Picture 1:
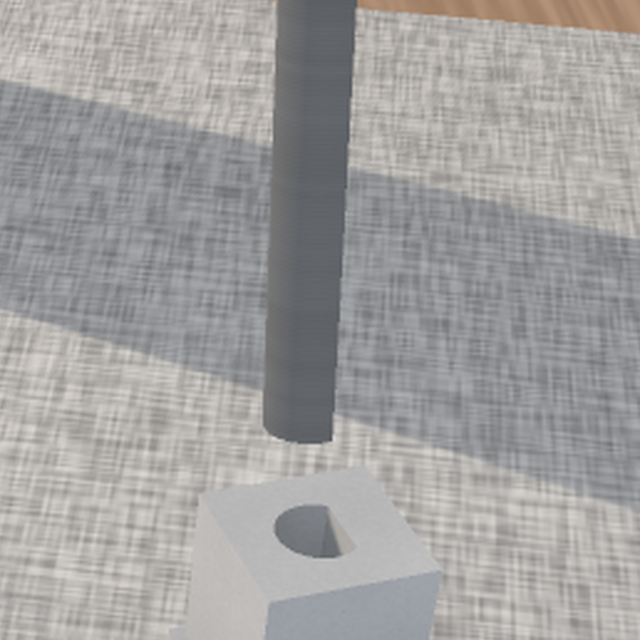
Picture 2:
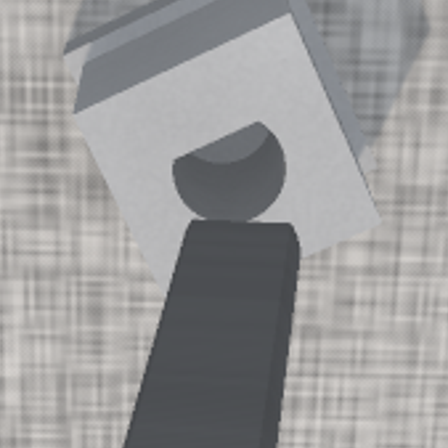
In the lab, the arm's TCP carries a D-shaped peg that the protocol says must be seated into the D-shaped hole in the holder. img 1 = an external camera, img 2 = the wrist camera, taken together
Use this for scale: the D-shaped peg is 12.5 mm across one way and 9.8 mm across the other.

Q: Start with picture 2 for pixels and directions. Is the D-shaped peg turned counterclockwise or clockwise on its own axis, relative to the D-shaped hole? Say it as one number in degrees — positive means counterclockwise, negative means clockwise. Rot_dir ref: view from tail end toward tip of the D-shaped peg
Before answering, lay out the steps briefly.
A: Across its tip, its midline runs from (181, 250) to (300, 255)
Matched to the D-shaped hole, that would run from (187, 273) to (295, 231)
So it's rolled about 25° clockwise
=> -25
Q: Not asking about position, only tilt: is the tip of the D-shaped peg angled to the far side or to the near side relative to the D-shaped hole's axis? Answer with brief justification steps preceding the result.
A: If it were straight, the D-shaped peg would be seen about 19° from end-on
It's seen about 23° from end-on
Its tail end leans 23 - 19 = 4° to the far side, so its tip points to the near side
=> near side
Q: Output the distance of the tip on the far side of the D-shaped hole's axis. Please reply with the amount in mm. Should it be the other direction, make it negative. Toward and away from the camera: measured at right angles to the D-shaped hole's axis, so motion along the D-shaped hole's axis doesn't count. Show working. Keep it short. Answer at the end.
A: Picture 2: tip at (240, 252), D-shaped hole at (229, 169)
Picture 1: tip at (307, 423), D-shaped hole at (318, 531)
Let g be the gap along the axis, d the offset away from picture 2's camera, and s the offset to the right in picture 2
s ≈ 0.1 mm
In picture 2 it looks 8.7 mm out along the axis: 0.28 g + 0.96 d = 8.7
In picture 1 it looks 14.6 mm out along the axis: 0.81 g - 0.11 d - 0.58 s = 14.6
Solving: g = 18.6 mm, d = 3.6 mm
=> 3.6
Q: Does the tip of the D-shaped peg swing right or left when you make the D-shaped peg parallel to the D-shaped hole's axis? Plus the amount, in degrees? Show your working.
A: Tip at (240, 252)
30 mm back along its center line: (214, 383)
If it were straight, that would be at (254, 362)
The difference has a component of 43.1 px left
At about 11.26 px/mm, that's 43.1 / 11.26 = 3.8 mm
Its tail end leans asin(3.8 / 30) = 7° that way, so its tip points right
=> 7° left
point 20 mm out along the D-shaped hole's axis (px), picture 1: (335, 415)
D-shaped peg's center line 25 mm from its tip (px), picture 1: (315, 253)
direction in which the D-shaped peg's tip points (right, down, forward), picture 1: [0.02, 0.82, 0.57]
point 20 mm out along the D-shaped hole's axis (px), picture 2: (236, 223)
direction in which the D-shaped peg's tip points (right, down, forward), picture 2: [0.13, -0.46, 0.88]
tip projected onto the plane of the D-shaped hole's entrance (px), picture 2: (234, 200)
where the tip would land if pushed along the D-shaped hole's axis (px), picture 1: (293, 531)
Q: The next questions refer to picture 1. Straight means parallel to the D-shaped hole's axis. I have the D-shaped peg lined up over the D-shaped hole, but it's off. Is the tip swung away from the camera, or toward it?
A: Toward the camera.
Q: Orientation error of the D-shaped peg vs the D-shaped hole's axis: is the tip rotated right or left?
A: right
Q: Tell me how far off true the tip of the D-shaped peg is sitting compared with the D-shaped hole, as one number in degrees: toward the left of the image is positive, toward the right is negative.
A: -4°
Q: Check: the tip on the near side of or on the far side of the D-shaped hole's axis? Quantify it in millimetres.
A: 0.8 mm to the near side
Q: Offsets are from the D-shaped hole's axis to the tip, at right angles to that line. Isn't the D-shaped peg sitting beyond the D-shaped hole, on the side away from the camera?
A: No
